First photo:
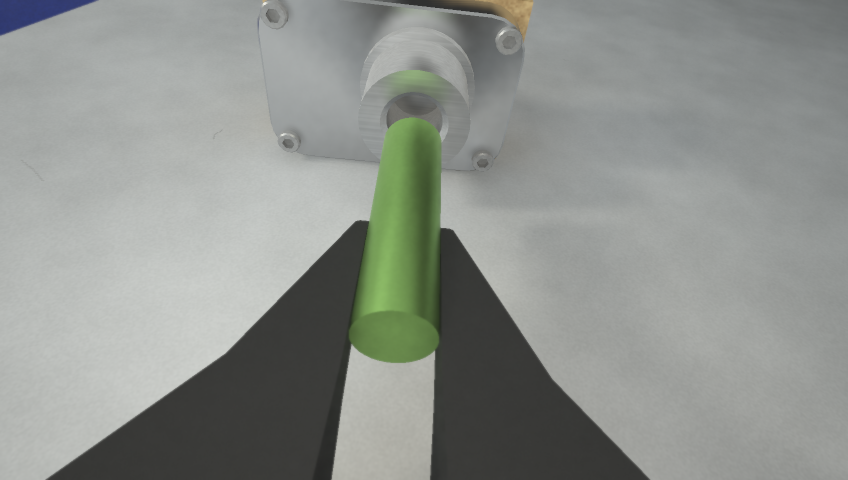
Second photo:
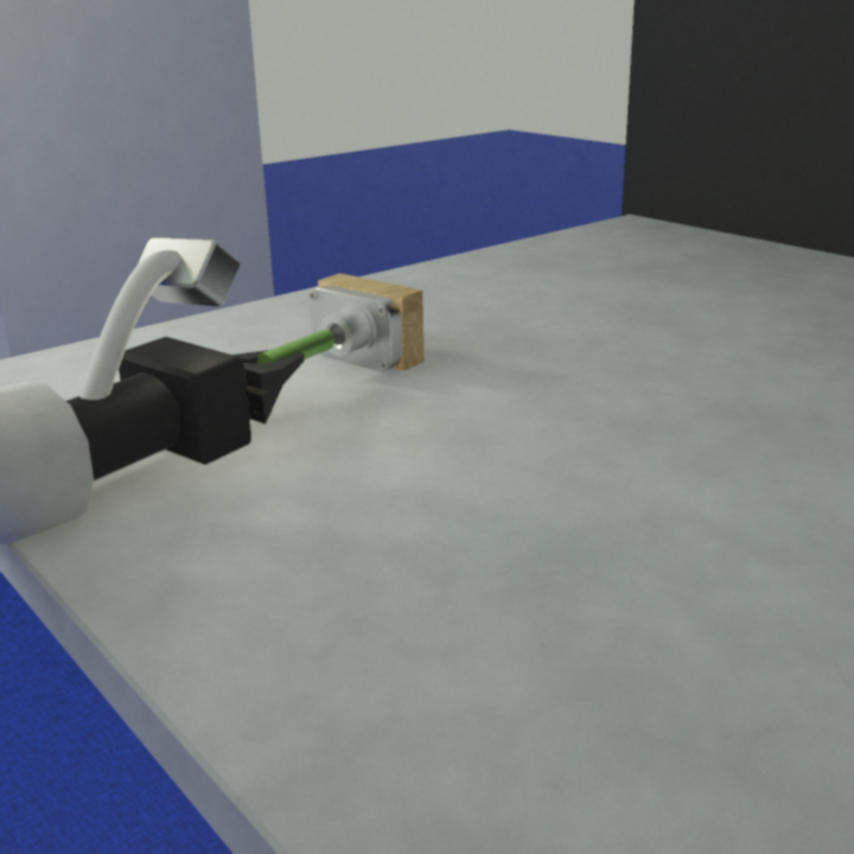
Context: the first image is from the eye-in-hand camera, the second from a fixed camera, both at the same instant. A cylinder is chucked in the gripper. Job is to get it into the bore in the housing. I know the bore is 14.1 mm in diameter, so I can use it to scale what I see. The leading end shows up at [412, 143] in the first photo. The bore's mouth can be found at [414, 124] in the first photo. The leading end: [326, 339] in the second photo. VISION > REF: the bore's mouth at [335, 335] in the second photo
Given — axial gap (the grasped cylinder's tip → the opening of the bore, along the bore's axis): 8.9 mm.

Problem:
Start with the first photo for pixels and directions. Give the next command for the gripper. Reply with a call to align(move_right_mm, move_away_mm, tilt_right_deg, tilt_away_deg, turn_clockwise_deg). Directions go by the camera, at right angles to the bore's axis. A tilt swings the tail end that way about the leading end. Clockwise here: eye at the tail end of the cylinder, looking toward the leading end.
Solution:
align(-0.1, 0.0, 0, 0, 0)
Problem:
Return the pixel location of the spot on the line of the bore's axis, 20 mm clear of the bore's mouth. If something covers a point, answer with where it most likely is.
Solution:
[409, 171]
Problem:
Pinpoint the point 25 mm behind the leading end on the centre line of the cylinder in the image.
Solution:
[406, 212]
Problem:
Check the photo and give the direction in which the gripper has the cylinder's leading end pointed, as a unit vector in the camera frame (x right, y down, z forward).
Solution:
[0.03, -0.69, 0.72]
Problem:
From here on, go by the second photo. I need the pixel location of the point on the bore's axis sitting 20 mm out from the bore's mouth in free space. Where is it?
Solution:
[314, 344]
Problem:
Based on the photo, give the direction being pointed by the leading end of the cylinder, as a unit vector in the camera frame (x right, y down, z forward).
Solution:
[0.61, -0.34, 0.72]
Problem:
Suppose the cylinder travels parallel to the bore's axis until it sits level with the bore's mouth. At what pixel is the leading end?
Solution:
[335, 335]
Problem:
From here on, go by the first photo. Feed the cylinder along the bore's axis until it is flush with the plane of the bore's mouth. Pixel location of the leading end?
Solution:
[414, 124]
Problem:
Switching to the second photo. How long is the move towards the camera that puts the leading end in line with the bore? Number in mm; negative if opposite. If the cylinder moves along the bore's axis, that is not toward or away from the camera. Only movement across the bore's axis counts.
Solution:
-0.1
